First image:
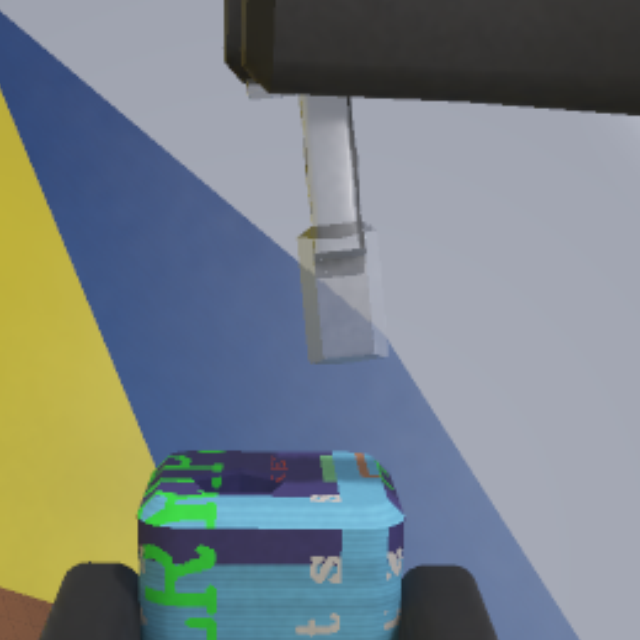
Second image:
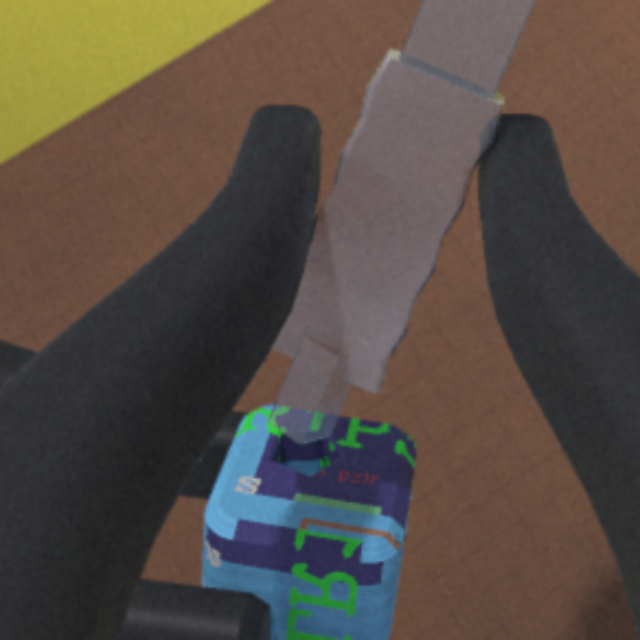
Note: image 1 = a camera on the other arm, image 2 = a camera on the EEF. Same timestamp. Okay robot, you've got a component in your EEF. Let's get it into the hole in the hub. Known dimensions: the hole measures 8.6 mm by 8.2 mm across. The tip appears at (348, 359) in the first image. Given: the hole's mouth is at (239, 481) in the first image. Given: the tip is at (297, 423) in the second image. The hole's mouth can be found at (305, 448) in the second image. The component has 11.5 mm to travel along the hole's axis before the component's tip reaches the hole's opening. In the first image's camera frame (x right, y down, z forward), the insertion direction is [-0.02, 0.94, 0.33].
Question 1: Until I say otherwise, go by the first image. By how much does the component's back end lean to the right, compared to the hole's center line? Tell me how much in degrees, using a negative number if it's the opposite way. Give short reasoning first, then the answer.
Tip at (348, 359)
10 mm back along its center line: (338, 249)
If it were straight, that would be at (351, 246)
The difference has a component of 12.3 px to the left
At about 11.15 px/mm, that's 12.3 / 11.15 = 1.1 mm
Its back end leans asin(1.1 / 10) = 6° that way, so its tip points to the right
So: -6
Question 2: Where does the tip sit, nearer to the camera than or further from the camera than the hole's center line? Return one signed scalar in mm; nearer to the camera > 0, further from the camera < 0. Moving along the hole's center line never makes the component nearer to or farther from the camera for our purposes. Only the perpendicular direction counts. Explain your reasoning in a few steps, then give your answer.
The first image: tip at (348, 359), hole at (239, 481)
The second image: tip at (297, 423), hole at (305, 448)
Let g be the gap along the axis, d the offset away from the first image's camera, and s the offset to the right in the first image
s ≈ 10.0 mm
In the first image it looks 11.1 mm out along the axis: 0.96 g + 0.26 d - 0.01 s = 11.1
In the second image it looks -1.2 mm across the axis (right is positive): 0.99 d - 0.16 s = -1.2
Solving: g = 11.6 mm, d = 0.4 mm
So: -0.4
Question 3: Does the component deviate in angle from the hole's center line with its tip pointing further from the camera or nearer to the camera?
Nearer
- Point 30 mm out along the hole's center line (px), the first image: (238, 143)
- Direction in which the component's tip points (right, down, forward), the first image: [0.10, 0.99, 0.07]
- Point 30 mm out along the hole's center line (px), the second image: (324, 236)
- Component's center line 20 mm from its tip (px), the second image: (362, 272)
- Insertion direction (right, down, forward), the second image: [-0.10, 0.92, 0.37]
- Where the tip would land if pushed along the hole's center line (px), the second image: (290, 504)
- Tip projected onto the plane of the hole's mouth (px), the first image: (345, 482)
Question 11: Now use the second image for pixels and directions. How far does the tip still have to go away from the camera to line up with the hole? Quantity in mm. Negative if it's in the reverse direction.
+9.9
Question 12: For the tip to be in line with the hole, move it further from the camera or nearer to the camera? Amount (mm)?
9.9 mm further
